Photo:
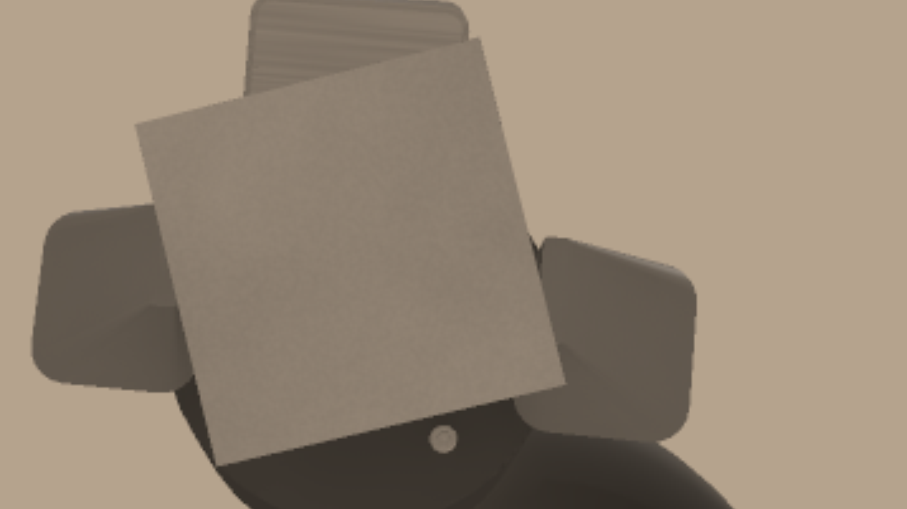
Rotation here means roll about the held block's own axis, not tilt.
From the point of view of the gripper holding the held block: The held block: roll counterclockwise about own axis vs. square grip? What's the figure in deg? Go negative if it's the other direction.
-19
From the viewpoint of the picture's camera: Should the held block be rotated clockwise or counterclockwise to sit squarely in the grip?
Clockwise
